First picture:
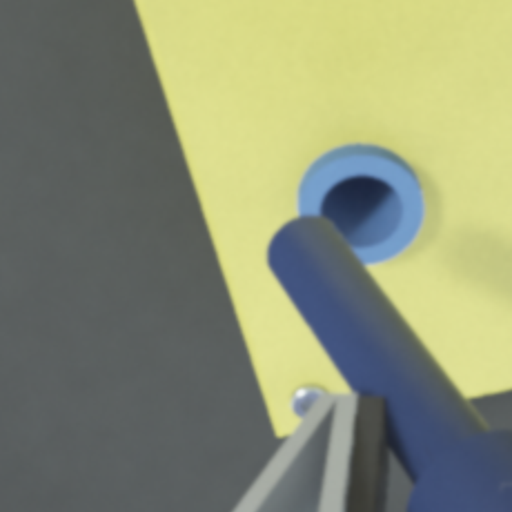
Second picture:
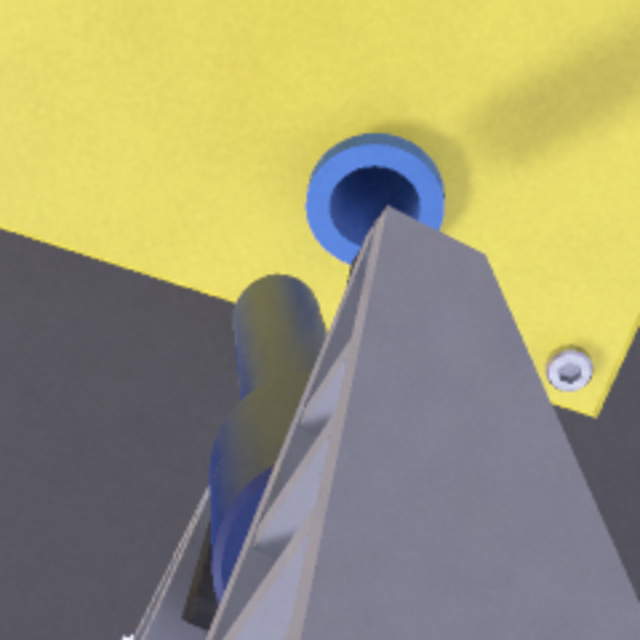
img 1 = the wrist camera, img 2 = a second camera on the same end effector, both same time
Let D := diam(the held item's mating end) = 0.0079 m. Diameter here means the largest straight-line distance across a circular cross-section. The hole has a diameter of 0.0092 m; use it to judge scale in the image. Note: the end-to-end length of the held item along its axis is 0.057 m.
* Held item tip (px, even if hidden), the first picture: (301, 246)
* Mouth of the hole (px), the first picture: (361, 212)
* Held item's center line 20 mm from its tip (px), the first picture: (379, 355)
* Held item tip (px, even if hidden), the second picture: (276, 314)
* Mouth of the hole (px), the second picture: (375, 207)
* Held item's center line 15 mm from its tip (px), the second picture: (285, 359)
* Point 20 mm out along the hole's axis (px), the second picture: (364, 308)
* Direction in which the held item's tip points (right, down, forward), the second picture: [-0.19, -0.04, 0.98]
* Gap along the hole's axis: 16 mm
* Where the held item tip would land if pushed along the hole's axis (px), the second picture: (292, 235)
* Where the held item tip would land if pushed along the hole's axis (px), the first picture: (295, 169)

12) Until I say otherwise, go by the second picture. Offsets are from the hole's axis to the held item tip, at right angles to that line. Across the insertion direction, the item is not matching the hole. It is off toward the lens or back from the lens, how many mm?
Back from the lens, 4 mm.

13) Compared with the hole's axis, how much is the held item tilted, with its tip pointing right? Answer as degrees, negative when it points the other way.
-7

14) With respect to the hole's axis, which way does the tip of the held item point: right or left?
Left

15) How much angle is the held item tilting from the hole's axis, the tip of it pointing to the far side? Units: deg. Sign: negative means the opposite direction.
17

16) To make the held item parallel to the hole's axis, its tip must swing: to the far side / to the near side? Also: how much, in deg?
17 degrees to the near side

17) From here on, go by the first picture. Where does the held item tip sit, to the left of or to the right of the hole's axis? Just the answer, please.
Left

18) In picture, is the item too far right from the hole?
No
